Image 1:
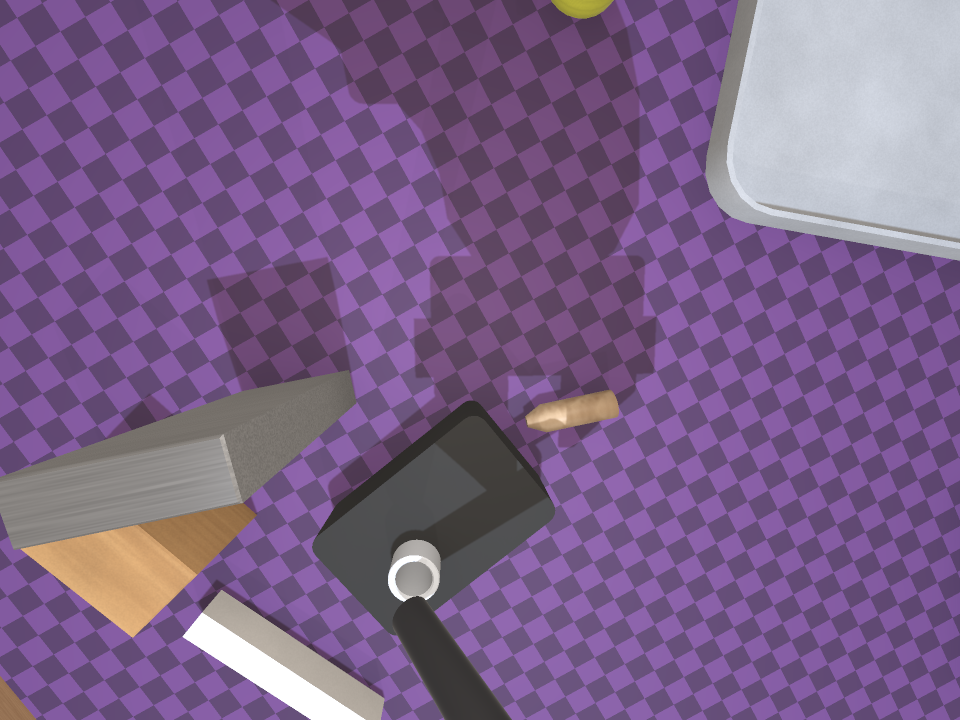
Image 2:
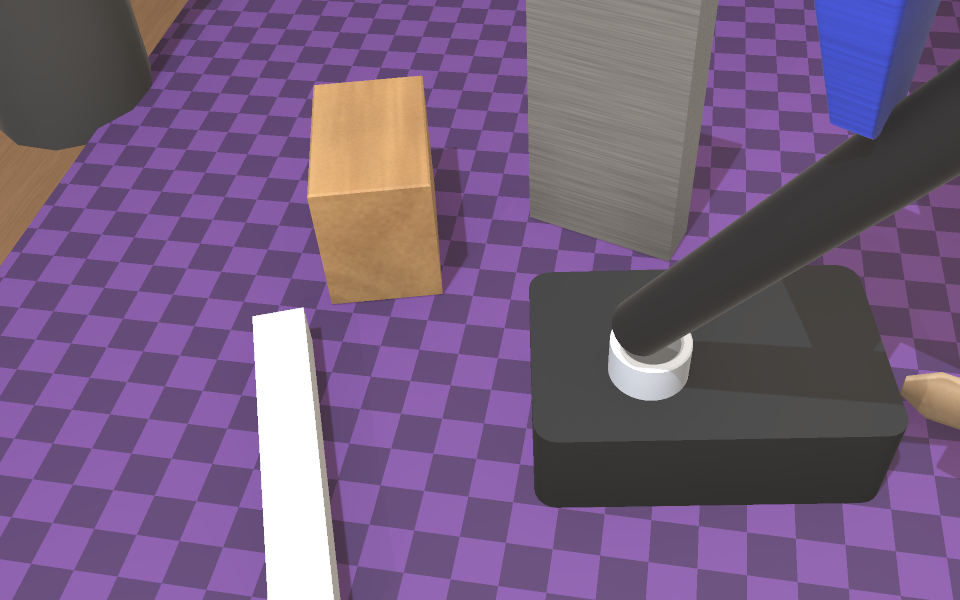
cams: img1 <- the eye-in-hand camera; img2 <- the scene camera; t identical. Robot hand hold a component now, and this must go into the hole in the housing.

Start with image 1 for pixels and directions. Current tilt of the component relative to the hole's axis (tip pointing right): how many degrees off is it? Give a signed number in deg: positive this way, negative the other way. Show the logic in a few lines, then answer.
Tip at (410, 615)
30 mm back along its center line: (454, 683)
If it were straight, that would be at (398, 696)
The difference has a component of 54.7 px right
At about 3.52 px/mm, that's 54.7 / 3.52 = 15.5 mm
Its back end leans asin(15.5 / 30) = 31° that way, so its tip points left
Final answer: -31

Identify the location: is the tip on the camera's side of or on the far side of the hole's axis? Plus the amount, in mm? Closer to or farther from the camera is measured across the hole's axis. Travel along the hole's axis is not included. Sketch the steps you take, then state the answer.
Image 1: tip at (410, 615), hole at (413, 580)
Image 2: tip at (639, 327), hole at (651, 339)
Let g be the gap along the axis, d the offset away from image 1's camera, and s the offset to the right in image 1
s ≈ 0.8 mm
In image 1 it looks 10.7 mm out along the axis: 0.58 g + 0.81 d = 10.7
In image 2 it looks 2.5 mm out along the axis: 0.66 g - 0.6 d - 0.45 s = 2.5
Solving: g = 9.9 mm, d = 6.1 mm
Final answer: far side, 6.1 mm
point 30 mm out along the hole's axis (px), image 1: (403, 646)
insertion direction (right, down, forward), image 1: [-0.05, -0.11, 0.99]
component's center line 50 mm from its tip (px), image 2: (769, 242)
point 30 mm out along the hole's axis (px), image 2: (662, 247)
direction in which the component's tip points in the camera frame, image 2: [-0.33, 0.33, 0.89]
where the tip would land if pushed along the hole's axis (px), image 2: (636, 355)
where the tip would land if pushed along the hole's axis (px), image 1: (413, 595)

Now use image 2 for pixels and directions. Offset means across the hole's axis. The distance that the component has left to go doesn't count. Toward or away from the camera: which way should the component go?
Away from the camera
